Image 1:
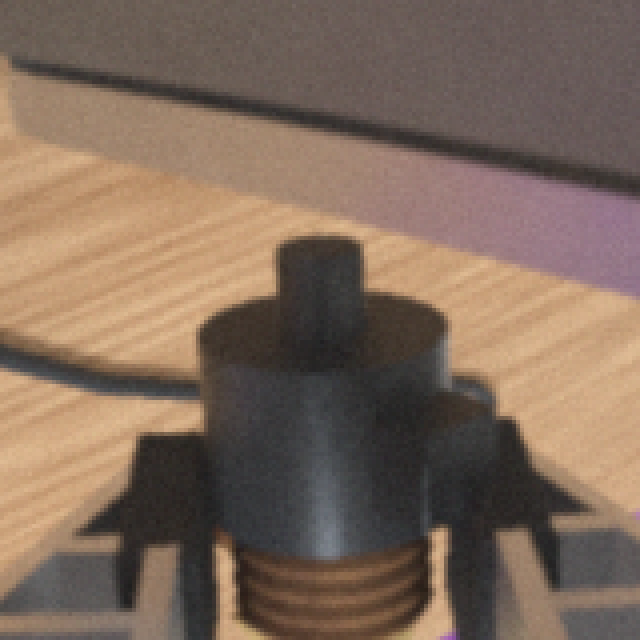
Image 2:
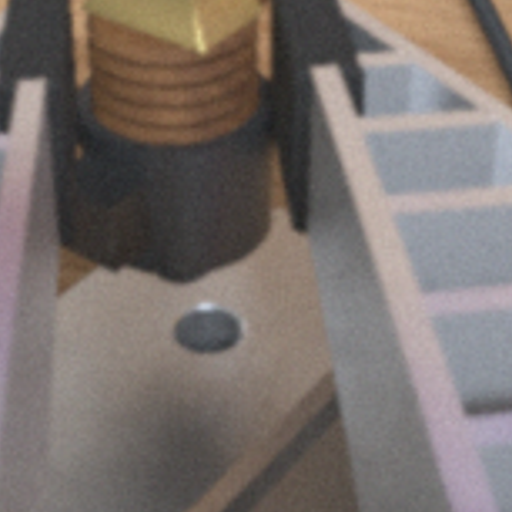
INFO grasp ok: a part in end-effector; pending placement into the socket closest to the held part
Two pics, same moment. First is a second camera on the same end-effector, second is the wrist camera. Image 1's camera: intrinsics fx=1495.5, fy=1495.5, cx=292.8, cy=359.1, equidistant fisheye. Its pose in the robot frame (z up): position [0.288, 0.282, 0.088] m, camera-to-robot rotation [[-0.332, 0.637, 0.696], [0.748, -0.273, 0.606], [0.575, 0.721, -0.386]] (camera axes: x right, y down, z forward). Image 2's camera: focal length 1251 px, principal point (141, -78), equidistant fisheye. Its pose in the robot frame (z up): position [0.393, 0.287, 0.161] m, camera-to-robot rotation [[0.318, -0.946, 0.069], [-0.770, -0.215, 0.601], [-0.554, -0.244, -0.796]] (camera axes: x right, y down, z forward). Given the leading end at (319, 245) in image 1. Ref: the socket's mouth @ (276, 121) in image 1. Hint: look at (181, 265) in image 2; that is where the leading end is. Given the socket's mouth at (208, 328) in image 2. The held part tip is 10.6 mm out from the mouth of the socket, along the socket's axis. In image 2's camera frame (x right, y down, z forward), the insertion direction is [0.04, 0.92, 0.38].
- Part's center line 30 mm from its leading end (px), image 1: (332, 568)
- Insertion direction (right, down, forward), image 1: [-0.04, -0.93, -0.37]
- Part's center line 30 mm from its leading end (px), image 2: (172, 40)
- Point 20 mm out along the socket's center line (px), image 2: (205, 195)
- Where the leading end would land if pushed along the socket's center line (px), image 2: (183, 332)
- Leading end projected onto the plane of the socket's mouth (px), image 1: (314, 120)
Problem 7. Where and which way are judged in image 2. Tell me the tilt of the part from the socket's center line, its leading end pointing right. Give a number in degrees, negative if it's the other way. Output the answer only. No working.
0
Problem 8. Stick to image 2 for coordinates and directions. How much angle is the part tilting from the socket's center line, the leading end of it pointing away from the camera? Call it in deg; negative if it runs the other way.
1
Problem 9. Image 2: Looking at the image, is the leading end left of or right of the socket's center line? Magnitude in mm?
Left, 3.0 mm
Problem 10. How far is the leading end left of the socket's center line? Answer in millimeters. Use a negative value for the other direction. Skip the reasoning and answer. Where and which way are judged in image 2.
3.0
